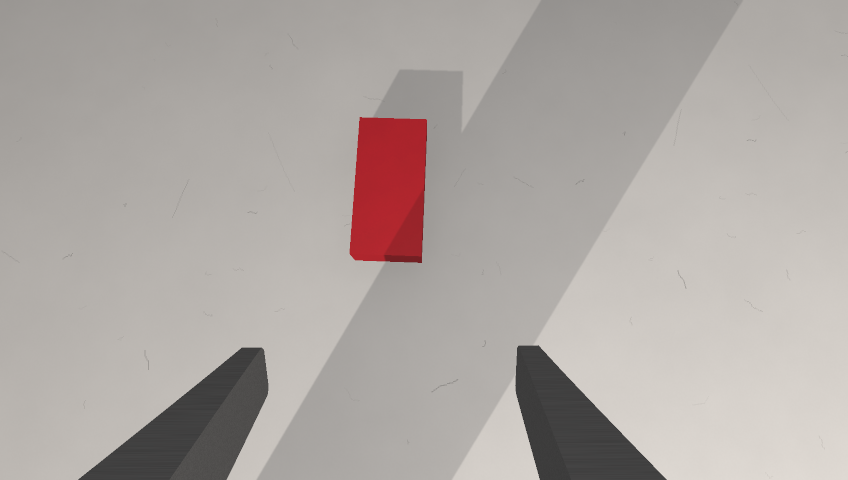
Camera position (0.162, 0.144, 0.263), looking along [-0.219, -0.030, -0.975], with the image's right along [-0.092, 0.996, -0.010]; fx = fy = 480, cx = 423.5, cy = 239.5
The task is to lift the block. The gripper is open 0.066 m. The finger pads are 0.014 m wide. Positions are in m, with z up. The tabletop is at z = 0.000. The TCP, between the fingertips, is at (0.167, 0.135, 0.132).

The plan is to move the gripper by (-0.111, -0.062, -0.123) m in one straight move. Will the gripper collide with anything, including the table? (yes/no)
yes

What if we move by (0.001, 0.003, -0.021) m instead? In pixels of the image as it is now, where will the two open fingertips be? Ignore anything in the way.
(298, 369) and (513, 367)

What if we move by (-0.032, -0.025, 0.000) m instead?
(196, 241) and (431, 239)

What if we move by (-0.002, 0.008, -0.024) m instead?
(319, 360) and (529, 358)

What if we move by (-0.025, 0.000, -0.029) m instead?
(307, 289) and (504, 287)

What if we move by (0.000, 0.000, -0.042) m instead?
(306, 363) and (494, 362)

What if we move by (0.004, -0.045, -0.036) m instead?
(168, 362) and (362, 361)

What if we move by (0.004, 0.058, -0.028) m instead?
(474, 396) and (684, 395)

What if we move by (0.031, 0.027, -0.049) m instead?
(374, 461) and (564, 460)
